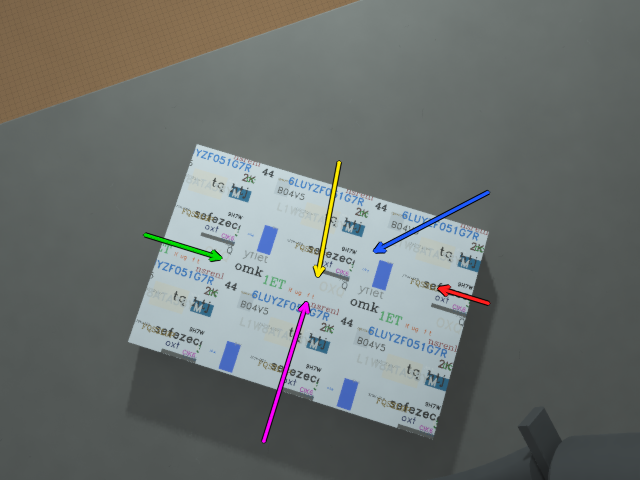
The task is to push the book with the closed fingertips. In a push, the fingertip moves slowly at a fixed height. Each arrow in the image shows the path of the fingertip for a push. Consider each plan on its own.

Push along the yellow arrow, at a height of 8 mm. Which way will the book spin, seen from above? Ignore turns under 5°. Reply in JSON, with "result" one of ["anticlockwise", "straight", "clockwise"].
{"result": "straight"}

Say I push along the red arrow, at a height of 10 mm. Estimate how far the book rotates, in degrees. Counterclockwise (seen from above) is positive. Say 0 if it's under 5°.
0
